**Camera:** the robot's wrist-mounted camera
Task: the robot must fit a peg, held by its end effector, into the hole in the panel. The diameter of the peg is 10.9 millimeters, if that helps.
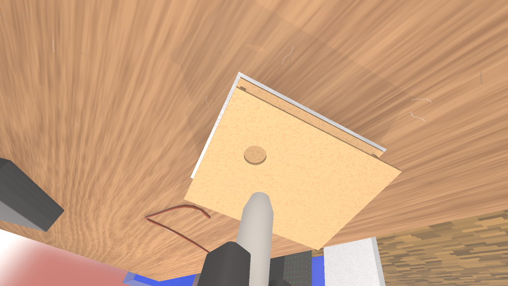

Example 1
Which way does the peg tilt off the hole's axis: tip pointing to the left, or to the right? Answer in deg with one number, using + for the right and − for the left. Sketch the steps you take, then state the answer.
Tip at [260, 198]
20 mm back along its center line: [252, 248]
If it were straight, that would be at [259, 246]
The difference has a component of 6.4 px to the left
At about 3.33 px/mm, that's 6.4 / 3.33 = 1.9 mm
Its tail end leans asin(1.9 / 20) = 5° that way, so its tip points to the right
Answer: 5

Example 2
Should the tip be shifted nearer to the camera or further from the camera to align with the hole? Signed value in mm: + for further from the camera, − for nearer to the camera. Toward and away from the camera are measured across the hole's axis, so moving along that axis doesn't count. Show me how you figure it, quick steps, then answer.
Tip at [260, 198], hole at [255, 155]
Gap along the axis ≈ 27.2 mm
Pushed straight in, it lands at [260, 159]
Its miss has a component of 3.4 px further from the camera
Scale that way ≈ 1.73 px/mm
Offset = 3.4 / 1.73 = 2.0 mm
Answer: -2.0

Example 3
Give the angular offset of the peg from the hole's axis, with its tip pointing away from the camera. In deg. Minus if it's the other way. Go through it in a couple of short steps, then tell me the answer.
Tip at [260, 198]
20 mm back along its center line: [252, 248]
If it were straight, that would be at [259, 246]
The difference has a component of 2.6 px further from the camera
At about 2.13 px/mm, that's 2.6 / 2.13 = 1.2 mm
Its tail end leans asin(1.2 / 20) = 3° that way, so its tip points nearer to the camera
Answer: -3

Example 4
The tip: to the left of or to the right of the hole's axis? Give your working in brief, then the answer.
Tip at [260, 198], hole at [255, 155]
Gap along the axis ≈ 27.2 mm
Pushed straight in, it lands at [260, 159]
Its miss has a component of 6.0 px to the right
Scale that way ≈ 2.05 px/mm
Offset = 6.0 / 2.05 = 2.9 mm
Answer: right
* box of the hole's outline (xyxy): [243, 145, 266, 165]
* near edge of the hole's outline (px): [255, 145]
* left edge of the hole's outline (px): [243, 155]
